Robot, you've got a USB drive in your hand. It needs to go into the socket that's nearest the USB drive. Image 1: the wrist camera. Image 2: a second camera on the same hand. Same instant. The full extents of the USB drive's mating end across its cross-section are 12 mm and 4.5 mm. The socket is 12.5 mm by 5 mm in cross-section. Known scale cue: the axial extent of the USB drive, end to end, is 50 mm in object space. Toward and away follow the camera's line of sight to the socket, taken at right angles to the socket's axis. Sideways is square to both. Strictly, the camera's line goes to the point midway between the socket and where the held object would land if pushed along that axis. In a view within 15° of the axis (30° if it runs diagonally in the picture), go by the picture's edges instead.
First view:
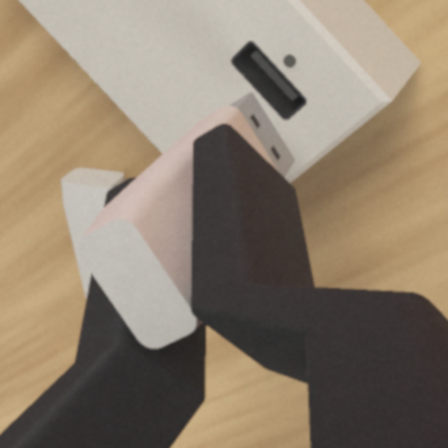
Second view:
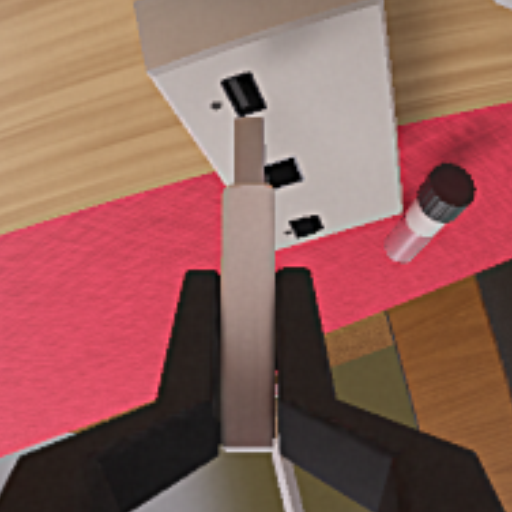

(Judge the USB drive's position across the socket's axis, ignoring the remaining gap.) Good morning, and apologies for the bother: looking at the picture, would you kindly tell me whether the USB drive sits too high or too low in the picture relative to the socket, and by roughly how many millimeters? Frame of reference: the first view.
Too low, by 4.9 mm

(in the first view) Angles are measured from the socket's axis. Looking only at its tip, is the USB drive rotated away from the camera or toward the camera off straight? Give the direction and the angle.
Away from the camera, 13°

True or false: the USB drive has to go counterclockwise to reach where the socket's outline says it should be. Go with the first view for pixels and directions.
True.

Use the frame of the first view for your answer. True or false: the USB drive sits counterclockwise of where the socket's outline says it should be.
False.
